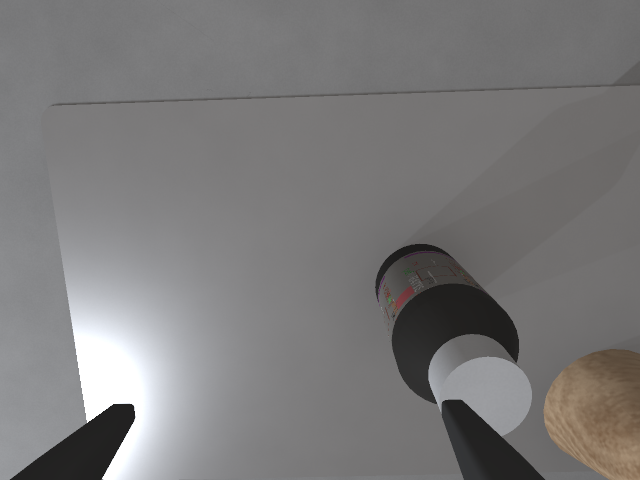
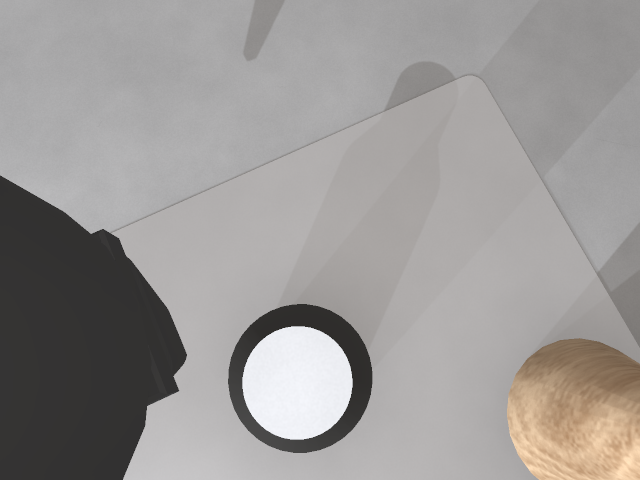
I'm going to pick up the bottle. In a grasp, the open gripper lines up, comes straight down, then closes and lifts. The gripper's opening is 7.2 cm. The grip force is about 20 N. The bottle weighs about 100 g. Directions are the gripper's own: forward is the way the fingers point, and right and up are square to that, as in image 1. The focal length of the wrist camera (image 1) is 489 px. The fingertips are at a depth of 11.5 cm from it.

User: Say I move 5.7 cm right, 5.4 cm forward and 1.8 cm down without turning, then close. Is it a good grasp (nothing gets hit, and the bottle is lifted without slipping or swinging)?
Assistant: Yes.

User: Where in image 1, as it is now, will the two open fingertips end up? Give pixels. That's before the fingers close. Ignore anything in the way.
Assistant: (361, 370) and (568, 367)

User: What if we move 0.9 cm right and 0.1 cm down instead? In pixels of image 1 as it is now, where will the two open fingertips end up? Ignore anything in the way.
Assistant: (175, 415) and (482, 412)

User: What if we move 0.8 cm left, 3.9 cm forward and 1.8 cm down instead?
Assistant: (161, 392) and (384, 390)

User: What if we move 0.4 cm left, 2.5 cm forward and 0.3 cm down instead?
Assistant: (154, 372) and (405, 369)

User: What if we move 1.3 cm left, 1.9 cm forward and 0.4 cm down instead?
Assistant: (114, 386) and (376, 383)

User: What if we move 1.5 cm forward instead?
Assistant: (156, 379) and (428, 376)

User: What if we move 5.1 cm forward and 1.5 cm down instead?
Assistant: (196, 366) and (405, 364)

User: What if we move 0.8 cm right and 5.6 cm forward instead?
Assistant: (219, 320) and (427, 317)

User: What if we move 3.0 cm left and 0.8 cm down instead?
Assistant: (13, 442) and (313, 439)
